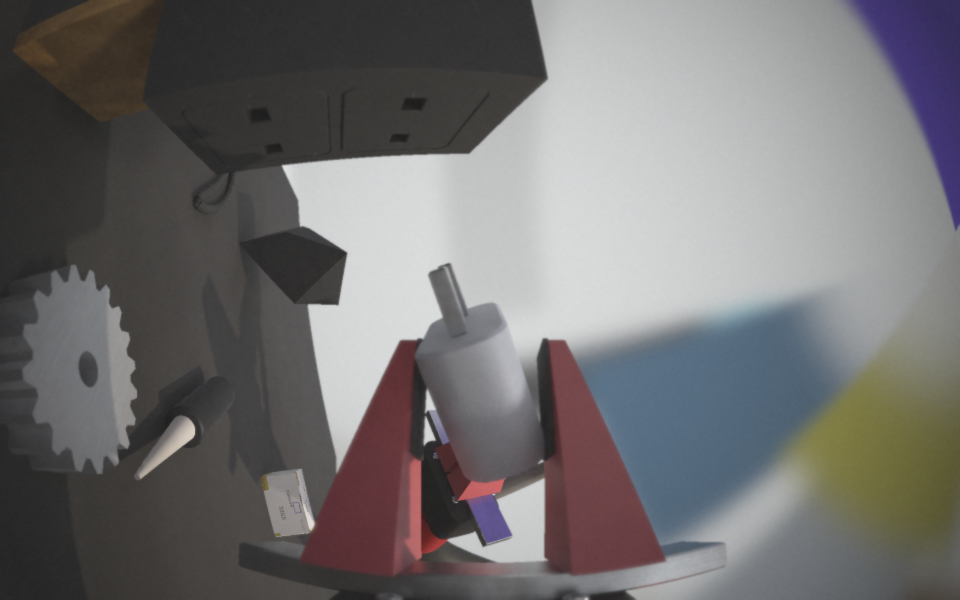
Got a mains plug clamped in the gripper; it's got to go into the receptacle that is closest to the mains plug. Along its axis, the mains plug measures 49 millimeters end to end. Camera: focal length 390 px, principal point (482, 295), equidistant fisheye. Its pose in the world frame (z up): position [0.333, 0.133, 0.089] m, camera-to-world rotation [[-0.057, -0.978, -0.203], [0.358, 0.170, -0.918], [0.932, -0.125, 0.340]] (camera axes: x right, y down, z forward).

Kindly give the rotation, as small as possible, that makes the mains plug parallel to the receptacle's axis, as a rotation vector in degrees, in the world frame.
[-2, -13, 0]
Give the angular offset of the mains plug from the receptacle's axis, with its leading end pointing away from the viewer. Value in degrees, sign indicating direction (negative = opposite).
-3
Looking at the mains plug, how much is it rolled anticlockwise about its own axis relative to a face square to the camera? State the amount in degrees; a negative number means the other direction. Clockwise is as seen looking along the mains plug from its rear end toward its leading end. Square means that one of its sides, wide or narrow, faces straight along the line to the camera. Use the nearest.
5
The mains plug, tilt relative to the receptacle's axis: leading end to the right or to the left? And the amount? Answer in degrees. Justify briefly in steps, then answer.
Leading end at (440, 266)
30 mm back along its center line: (479, 375)
If it were straight, that would be at (455, 382)
The difference has a component of 25.3 px to the right
At about 3.84 px/mm, that's 25.3 / 3.84 = 6.6 mm
Its rear end leans asin(6.6 / 30) = 13° that way, so its leading end points to the left
=> left, 13°
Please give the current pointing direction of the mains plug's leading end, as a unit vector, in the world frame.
[0.96, -0.16, -0.22]
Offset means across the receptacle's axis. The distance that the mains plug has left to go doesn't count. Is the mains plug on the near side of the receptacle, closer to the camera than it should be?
No
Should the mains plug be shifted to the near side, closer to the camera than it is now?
Yes
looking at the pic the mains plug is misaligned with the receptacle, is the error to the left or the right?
to the right
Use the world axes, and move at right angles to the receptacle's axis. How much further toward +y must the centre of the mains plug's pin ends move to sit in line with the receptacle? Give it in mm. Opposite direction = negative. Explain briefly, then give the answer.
Move to the right ≈ -5.6 mm, along [0.03, 0.22, 0.98]
Move away from the viewer ≈ -2.6 mm, along [-0.15, -0.96, 0.22]
y: -5.6 × 0.22 + -2.6 × -0.96 = 1.3 mm
=> 1.3
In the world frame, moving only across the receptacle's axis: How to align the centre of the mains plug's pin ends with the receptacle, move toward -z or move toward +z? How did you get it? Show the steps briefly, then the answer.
Move to the right ≈ -5.6 mm, along [0.03, 0.22, 0.98]
Move away from the viewer ≈ -2.6 mm, along [-0.15, -0.96, 0.22]
z: -5.6 × 0.98 + -2.6 × 0.22 = -6.1 mm
=> -z
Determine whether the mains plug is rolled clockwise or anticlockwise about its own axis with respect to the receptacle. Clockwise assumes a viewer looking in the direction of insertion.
anticlockwise
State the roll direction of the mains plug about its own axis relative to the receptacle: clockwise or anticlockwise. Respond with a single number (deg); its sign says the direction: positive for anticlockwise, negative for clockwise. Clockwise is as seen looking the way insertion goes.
20
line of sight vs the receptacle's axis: 67°
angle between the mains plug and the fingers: 43°
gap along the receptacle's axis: 37.6 mm
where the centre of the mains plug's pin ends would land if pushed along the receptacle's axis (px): (426, 125)
